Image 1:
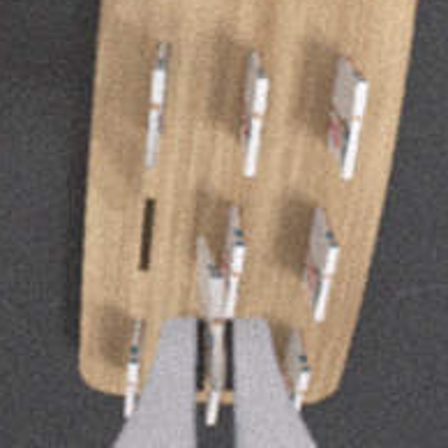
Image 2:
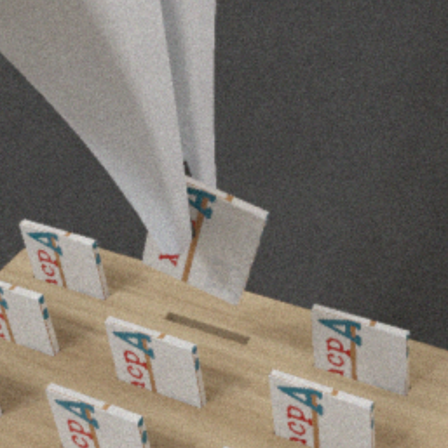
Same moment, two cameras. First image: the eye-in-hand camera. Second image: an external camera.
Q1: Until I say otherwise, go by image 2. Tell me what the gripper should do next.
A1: Tilt the grasped part's back end 14° left and 14° farther from the camera, pivoting on its leading end. Twist it 6° clockwise, as seen from its back end. Shift the grasped part 2 mm right and 16 mm farther from the camera. Then push it straight in.
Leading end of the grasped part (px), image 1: [202, 285]
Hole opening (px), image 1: [146, 236]
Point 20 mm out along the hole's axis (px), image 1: [139, 278]
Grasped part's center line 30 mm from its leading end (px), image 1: [217, 333]
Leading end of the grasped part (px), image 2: [191, 281]
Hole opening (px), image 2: [206, 327]
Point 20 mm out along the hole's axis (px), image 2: [197, 270]
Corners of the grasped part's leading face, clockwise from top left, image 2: [146, 256], [240, 299], [236, 306], [141, 263]
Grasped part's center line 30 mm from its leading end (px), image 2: [213, 197]
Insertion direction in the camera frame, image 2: [0.04, 0.83, 0.55]
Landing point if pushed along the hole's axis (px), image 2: [206, 373]
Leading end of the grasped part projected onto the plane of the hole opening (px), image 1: [202, 217]
